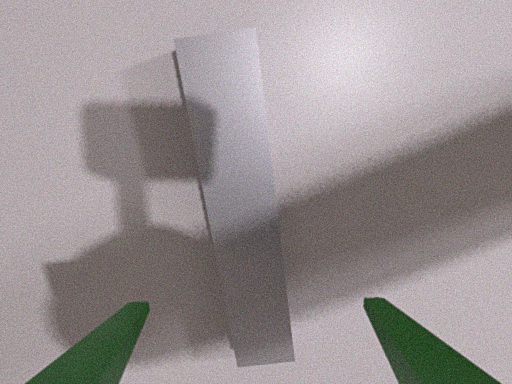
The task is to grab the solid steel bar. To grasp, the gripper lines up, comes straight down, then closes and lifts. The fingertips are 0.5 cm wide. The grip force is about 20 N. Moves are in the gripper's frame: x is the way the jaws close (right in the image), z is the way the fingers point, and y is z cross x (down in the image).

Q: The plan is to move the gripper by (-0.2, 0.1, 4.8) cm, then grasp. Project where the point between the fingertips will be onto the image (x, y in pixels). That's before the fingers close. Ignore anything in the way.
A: (250, 244)

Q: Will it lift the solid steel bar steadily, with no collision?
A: Yes.

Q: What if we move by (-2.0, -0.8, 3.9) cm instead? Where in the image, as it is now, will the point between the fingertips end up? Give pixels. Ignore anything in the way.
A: (213, 236)

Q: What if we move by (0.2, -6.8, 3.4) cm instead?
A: (258, 104)
